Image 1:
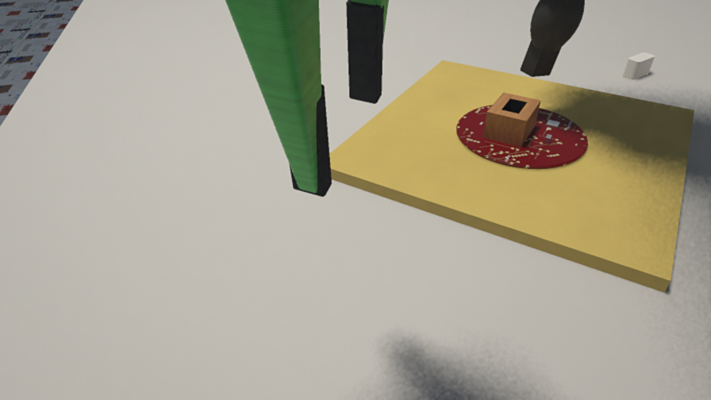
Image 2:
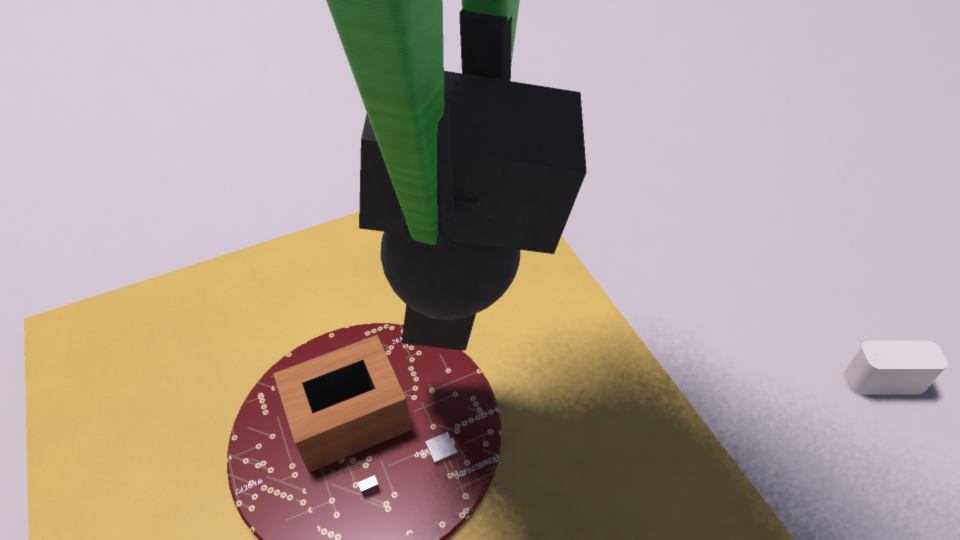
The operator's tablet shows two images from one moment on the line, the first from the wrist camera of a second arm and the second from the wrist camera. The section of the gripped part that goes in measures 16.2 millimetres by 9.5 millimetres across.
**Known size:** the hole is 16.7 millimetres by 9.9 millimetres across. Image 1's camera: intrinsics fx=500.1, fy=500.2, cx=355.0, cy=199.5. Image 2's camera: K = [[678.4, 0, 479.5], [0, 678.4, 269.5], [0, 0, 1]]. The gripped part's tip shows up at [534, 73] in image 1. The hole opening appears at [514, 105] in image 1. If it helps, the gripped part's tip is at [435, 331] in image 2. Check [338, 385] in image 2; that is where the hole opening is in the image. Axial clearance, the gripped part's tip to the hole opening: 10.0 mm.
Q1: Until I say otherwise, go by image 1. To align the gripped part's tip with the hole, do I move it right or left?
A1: Left
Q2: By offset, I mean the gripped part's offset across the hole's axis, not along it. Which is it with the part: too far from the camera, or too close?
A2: Too far from the camera, 25.8 mm.
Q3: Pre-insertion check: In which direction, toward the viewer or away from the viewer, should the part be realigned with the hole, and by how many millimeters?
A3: Toward the viewer, 25.8 mm
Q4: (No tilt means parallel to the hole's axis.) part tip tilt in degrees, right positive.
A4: -10
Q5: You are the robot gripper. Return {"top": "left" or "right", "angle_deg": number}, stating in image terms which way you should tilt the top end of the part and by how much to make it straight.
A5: {"top": "left", "angle_deg": 10}
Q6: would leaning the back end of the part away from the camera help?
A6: no
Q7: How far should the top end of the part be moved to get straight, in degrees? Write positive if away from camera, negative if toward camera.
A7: -5°
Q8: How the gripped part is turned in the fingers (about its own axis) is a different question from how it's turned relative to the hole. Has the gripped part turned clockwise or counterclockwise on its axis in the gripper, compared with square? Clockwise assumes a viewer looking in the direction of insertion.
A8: Counterclockwise
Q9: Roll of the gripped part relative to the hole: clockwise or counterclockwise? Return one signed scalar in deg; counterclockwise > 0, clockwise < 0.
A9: -27
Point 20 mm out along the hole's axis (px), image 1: [521, 72]
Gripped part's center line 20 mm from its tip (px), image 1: [548, 39]
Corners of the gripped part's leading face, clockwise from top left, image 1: [520, 70], [537, 69], [548, 75], [531, 77]
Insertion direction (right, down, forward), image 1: [0.01, 0.80, 0.60]
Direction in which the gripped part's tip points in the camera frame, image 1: [-0.18, 0.80, 0.57]
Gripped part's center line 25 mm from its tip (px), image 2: [446, 274]
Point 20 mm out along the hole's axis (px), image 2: [323, 340]
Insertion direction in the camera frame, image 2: [0.02, 0.66, 0.75]
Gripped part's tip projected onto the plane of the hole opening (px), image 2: [437, 354]
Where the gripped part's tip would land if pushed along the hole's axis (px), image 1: [531, 89]
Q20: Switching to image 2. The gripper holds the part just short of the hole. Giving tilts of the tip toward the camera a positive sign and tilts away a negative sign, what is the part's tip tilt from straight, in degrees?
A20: -7°
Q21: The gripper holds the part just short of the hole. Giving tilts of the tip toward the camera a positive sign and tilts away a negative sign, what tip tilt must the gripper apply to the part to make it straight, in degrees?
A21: +7°
